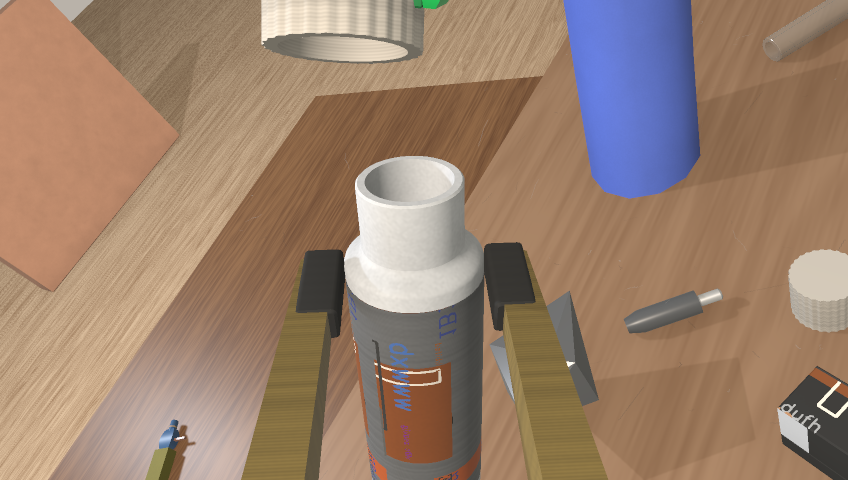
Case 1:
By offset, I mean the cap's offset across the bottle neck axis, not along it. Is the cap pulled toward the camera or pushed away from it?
pushed
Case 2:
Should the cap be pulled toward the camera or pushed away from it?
pulled
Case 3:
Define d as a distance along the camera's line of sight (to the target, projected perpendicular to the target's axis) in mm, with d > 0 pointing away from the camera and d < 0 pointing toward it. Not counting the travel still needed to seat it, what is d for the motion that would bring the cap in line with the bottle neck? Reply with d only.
-1.4
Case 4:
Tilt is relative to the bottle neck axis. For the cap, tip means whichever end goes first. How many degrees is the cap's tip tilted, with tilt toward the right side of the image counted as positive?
-6°
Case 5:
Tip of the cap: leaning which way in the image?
Left
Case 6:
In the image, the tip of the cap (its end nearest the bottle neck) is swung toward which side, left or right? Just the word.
left
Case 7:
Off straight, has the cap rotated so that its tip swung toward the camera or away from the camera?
Toward the camera
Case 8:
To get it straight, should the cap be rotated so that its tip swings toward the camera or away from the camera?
Away from the camera
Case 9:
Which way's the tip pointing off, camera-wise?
Toward the camera.
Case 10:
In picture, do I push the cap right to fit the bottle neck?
Yes
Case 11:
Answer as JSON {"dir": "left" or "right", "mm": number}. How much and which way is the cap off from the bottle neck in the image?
{"dir": "left", "mm": 9.7}
